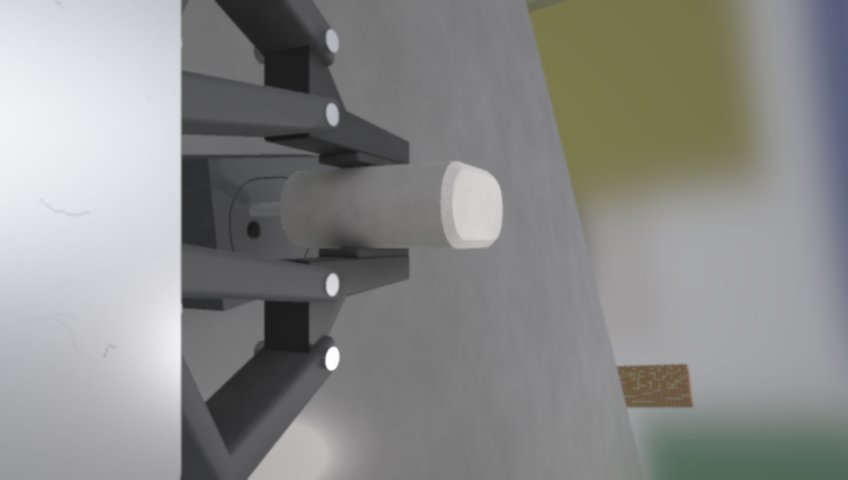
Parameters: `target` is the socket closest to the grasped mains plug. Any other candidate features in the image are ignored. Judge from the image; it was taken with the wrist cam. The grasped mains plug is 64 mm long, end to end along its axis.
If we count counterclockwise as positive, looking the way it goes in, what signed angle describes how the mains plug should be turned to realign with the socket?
8°
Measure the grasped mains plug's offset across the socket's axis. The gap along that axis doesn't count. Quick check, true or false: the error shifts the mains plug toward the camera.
True
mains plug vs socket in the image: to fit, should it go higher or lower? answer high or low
low
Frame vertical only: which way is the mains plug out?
Toward the top
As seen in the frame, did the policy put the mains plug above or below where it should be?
Above
